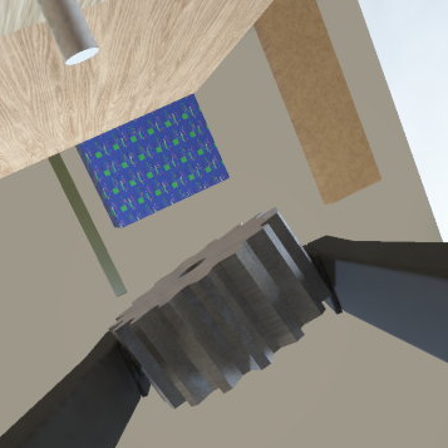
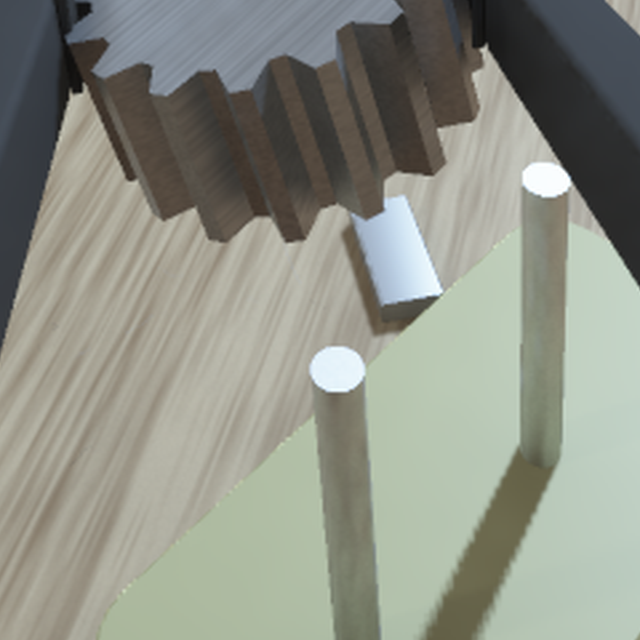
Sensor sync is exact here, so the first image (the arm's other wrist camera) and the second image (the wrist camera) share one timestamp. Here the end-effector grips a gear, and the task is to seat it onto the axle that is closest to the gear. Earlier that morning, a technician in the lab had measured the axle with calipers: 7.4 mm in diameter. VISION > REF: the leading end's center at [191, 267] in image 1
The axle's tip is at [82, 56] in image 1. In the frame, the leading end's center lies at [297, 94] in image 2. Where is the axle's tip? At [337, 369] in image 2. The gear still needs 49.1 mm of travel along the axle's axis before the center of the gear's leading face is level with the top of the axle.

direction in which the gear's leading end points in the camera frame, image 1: [-0.58, -0.79, -0.19]
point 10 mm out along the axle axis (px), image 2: [333, 316]
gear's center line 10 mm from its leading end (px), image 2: [275, 30]
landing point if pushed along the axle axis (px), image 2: [321, 377]
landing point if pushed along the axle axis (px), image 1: [91, 50]

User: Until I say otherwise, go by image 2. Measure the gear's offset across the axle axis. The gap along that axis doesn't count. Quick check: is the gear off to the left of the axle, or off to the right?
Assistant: It's off to the left.

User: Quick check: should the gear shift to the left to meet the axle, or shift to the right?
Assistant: It should shift to the right.

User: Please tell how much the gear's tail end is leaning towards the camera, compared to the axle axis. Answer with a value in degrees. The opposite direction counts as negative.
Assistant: 1

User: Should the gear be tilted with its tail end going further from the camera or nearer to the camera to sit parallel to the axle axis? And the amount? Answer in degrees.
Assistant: 1 degree further

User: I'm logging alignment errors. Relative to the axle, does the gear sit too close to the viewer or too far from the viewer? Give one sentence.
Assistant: It sits too close to the viewer.

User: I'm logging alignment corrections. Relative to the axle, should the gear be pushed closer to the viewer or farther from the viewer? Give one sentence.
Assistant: It should be pushed farther from the viewer.

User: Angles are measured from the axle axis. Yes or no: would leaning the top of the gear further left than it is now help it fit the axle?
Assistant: no

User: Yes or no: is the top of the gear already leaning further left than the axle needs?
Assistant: yes
